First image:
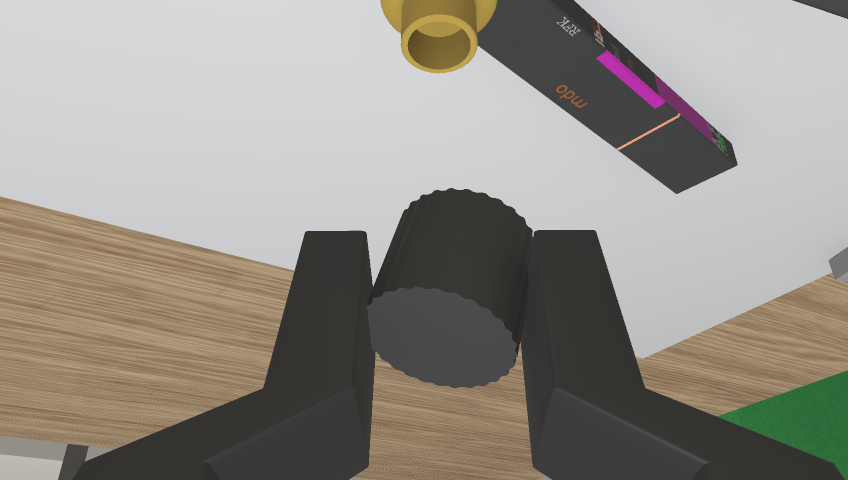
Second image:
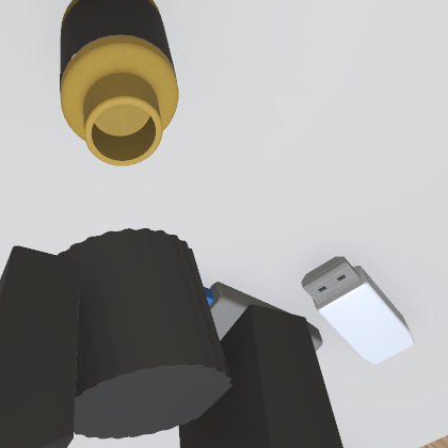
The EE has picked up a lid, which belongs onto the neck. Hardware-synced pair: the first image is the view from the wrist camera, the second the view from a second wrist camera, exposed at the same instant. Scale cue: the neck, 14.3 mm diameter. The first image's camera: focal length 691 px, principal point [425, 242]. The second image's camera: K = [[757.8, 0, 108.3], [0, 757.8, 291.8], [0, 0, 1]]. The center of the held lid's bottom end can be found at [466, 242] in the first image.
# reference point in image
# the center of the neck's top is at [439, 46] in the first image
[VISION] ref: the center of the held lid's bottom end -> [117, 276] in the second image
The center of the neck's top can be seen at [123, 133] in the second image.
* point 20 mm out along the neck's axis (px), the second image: [131, 196]
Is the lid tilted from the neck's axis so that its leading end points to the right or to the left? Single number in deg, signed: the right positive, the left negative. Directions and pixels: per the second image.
-7
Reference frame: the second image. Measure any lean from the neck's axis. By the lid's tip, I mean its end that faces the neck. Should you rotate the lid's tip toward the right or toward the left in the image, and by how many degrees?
Toward the right, 7°
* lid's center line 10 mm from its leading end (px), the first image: [452, 290]
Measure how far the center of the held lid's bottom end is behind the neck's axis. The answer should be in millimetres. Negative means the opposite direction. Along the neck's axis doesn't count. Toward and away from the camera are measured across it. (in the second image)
-3
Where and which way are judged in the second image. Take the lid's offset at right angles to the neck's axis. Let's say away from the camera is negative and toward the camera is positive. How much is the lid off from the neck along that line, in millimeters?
+3 mm
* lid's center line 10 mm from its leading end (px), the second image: [131, 339]
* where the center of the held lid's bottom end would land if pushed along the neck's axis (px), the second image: [104, 122]
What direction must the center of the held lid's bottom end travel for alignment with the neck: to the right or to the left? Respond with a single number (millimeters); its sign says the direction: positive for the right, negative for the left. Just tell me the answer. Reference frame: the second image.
3
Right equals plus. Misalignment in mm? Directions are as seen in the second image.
-3 mm
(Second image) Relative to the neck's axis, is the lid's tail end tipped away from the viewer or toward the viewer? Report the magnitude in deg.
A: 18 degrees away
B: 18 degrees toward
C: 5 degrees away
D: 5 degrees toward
A
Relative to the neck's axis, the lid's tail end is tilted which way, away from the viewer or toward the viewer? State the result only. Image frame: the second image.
away
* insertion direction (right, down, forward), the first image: [0.00, -0.85, 0.52]
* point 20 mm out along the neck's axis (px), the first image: [439, 128]
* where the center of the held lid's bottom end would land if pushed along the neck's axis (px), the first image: [460, 50]
